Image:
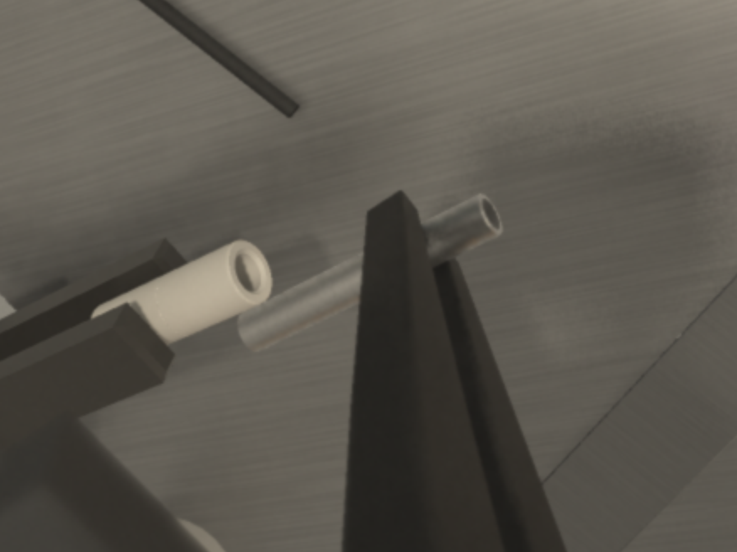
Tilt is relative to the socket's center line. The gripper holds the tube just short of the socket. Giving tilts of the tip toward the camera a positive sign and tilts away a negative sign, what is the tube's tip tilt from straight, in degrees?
+6°
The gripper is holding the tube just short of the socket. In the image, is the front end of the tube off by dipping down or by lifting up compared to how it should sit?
down
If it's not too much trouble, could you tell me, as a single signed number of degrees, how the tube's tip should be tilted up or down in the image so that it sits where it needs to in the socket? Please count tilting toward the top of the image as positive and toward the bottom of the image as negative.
+3°
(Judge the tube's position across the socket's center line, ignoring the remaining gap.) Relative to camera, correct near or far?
Far
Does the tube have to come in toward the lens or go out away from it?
out
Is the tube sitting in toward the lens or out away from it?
in
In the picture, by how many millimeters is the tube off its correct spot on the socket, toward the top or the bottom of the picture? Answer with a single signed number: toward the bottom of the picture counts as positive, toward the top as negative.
+10.2 mm
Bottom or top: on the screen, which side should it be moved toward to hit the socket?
top
